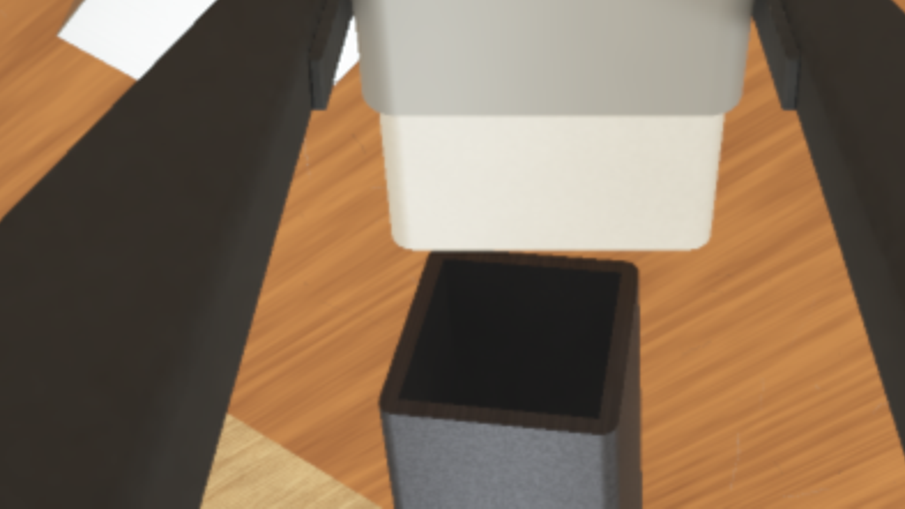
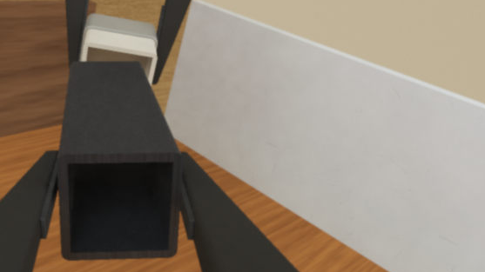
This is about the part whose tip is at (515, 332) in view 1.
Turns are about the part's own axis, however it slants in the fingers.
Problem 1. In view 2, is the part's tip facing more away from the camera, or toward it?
Away

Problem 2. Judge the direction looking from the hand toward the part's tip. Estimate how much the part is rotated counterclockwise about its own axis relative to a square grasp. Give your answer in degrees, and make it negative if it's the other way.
0
